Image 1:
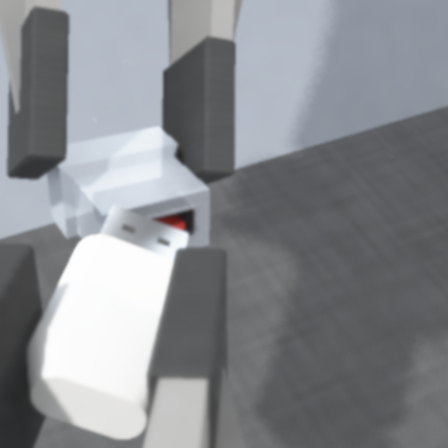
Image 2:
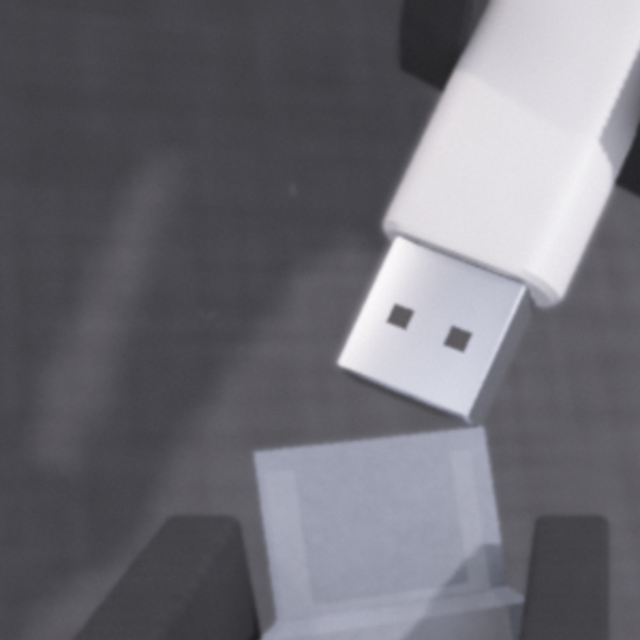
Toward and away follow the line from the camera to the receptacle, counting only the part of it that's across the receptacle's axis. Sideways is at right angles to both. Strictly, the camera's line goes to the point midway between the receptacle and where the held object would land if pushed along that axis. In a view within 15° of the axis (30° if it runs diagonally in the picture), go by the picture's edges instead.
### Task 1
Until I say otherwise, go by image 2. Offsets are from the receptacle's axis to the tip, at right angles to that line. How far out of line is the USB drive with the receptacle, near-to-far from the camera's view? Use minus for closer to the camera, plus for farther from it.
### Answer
-2.5 mm

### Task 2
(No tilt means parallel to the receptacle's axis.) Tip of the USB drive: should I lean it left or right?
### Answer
Right.

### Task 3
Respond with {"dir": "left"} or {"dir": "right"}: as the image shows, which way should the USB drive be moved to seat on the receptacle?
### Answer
{"dir": "left"}

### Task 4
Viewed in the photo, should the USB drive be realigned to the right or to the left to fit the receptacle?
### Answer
Left
